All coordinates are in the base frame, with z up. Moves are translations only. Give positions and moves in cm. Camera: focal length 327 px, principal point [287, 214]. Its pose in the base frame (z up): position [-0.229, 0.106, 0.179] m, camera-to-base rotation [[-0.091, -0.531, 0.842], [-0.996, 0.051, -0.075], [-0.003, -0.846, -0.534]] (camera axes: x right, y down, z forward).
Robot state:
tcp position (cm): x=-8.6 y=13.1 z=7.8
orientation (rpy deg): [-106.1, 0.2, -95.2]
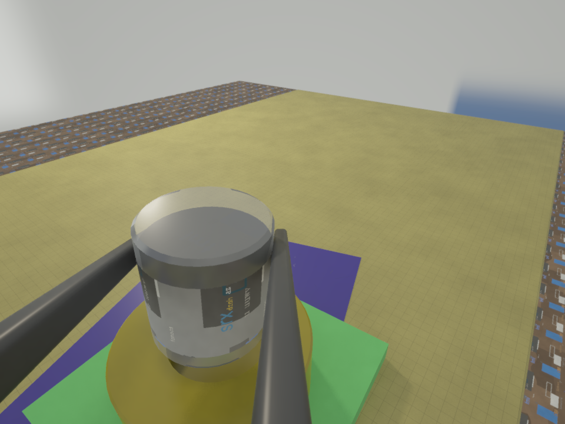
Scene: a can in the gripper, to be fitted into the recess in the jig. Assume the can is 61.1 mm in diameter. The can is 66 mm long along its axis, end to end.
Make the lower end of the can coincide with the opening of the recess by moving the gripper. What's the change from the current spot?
x=1.1 y=0.0 z=-2.6

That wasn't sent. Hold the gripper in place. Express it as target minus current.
x=0.0 y=0.0 z=0.0
